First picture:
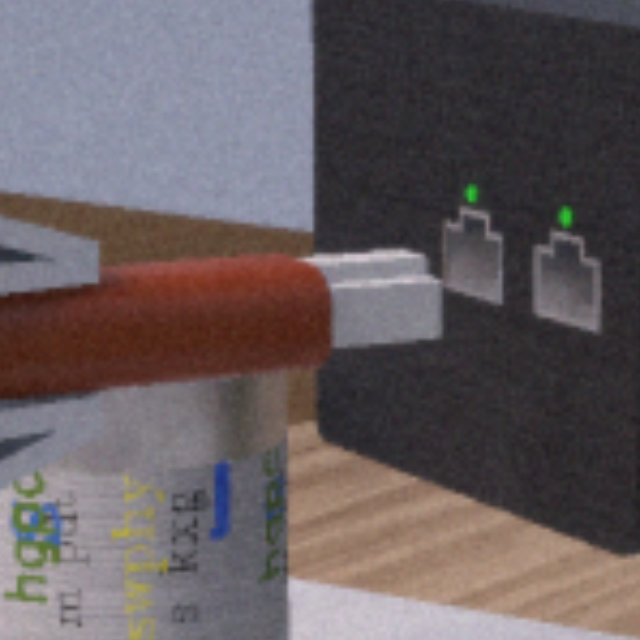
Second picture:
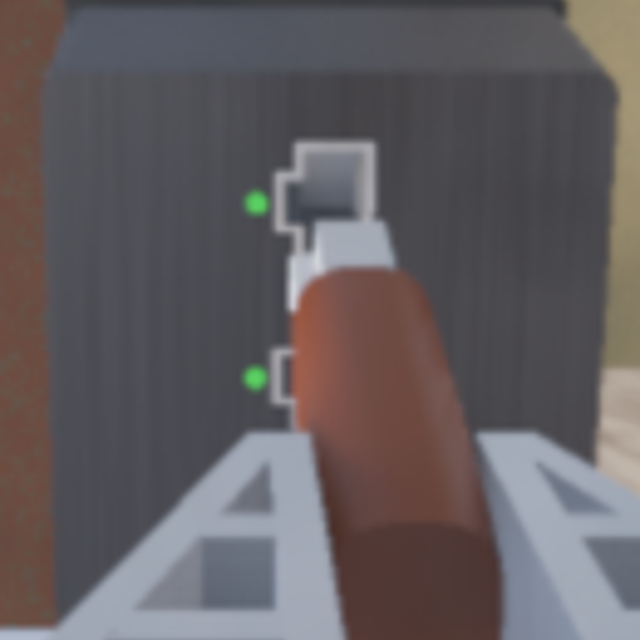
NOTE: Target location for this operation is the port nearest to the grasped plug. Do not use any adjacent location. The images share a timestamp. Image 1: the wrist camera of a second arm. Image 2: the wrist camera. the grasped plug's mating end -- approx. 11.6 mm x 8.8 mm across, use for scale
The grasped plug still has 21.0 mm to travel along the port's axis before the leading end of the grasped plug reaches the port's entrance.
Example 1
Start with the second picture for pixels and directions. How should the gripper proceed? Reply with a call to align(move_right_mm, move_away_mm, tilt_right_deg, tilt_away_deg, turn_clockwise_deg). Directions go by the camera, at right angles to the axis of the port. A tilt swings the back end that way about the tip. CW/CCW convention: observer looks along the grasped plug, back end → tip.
align(0.0, 0.0, 0, 0, 0)
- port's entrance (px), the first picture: (567, 288)
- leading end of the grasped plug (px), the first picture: (416, 300)
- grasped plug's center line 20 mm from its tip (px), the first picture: (261, 314)
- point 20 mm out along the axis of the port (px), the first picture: (423, 300)
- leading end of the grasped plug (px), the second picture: (347, 277)
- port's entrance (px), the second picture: (334, 202)
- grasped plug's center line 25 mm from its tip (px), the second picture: (370, 397)
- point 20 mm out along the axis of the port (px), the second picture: (347, 273)
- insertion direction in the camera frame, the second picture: [0.00, -0.25, 0.97]
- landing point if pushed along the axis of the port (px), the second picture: (334, 202)
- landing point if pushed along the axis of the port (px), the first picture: (567, 288)
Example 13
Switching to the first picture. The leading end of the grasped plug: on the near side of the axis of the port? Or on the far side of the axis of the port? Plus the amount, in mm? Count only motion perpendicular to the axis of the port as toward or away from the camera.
0.0 mm
